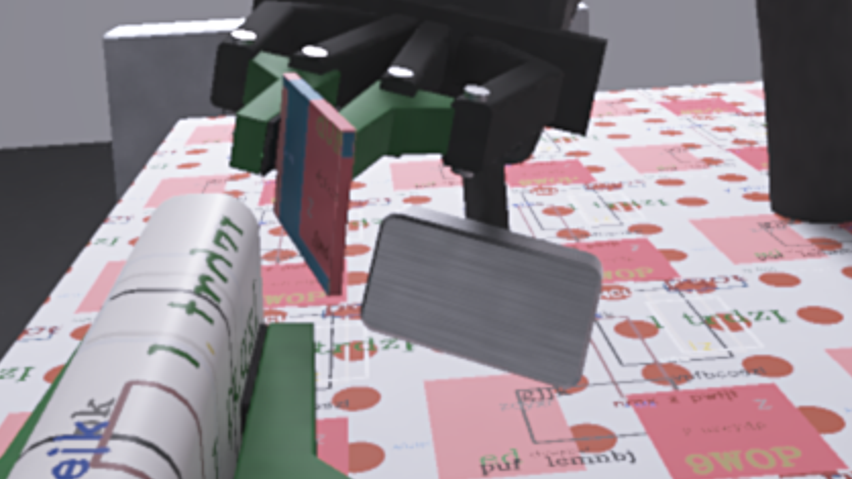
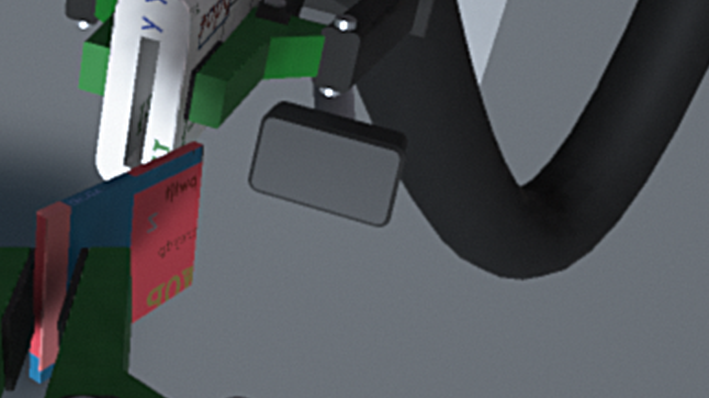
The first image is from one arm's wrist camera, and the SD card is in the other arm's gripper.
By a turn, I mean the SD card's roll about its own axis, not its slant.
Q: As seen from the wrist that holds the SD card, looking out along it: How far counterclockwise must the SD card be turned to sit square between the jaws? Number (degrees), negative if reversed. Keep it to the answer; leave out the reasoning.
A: 6

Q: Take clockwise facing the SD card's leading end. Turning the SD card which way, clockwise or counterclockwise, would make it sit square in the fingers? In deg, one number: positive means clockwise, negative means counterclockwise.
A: 6
